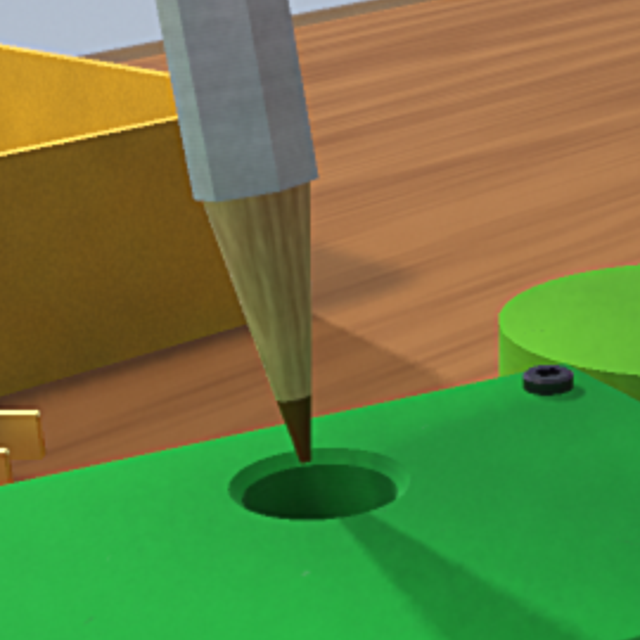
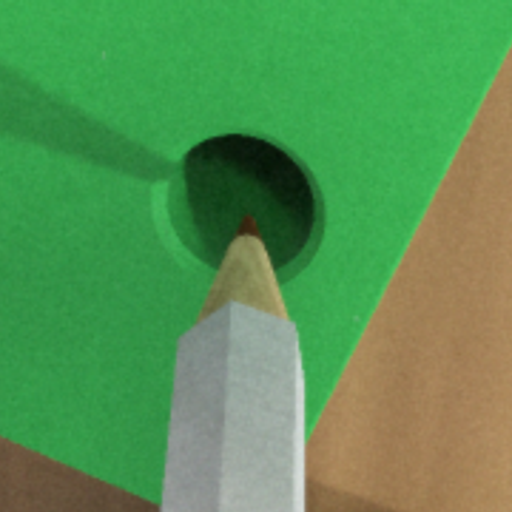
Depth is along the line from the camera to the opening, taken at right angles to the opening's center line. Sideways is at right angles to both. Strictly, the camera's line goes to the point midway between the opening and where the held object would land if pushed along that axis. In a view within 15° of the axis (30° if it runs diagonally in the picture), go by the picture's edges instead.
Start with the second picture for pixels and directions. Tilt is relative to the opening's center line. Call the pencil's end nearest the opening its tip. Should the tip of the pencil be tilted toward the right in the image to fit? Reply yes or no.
yes
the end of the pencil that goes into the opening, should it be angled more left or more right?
right
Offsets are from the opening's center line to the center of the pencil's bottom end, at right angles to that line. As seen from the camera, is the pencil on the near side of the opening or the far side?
near
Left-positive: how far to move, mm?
1 mm
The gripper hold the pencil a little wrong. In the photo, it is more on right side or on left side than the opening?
Right side
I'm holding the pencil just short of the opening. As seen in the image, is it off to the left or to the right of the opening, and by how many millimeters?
To the right, 1 mm
